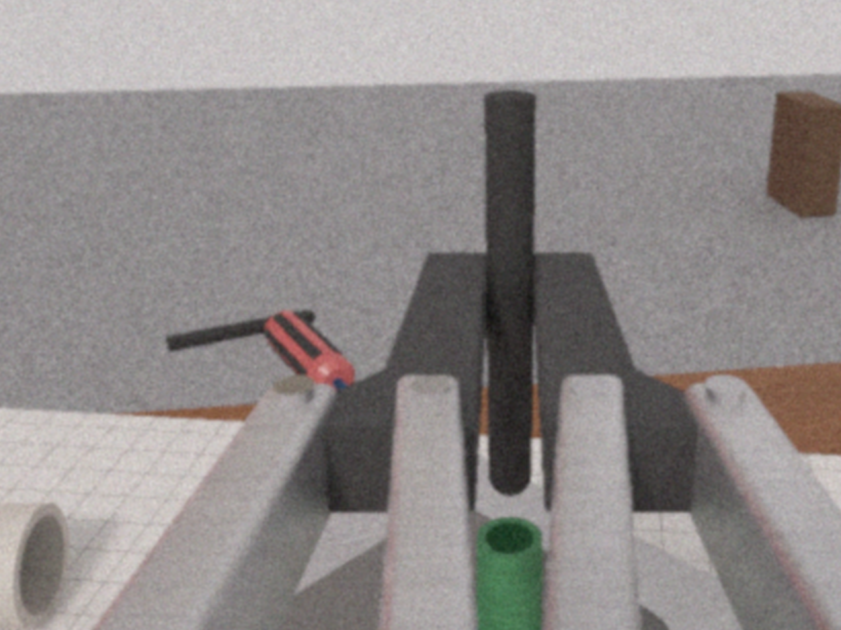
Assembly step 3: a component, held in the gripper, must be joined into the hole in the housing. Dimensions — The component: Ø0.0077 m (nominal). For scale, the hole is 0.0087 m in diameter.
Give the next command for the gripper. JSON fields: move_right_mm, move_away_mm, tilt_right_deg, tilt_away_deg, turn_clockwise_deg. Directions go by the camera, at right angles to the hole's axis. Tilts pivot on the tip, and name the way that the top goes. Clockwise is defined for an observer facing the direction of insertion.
{"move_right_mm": 0.0, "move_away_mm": 0.0, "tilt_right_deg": 0, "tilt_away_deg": 0, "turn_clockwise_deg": 0}

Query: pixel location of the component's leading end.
(510, 491)

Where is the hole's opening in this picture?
(509, 537)

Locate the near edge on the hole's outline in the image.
(509, 552)

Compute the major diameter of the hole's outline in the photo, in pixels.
49

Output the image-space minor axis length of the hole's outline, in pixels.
31

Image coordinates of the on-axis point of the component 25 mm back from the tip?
(510, 362)

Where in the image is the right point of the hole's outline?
(534, 537)

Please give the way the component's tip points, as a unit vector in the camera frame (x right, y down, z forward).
[0.00, 0.94, 0.34]

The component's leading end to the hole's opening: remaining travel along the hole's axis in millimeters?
9.4 mm

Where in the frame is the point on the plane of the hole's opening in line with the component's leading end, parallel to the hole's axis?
(509, 537)
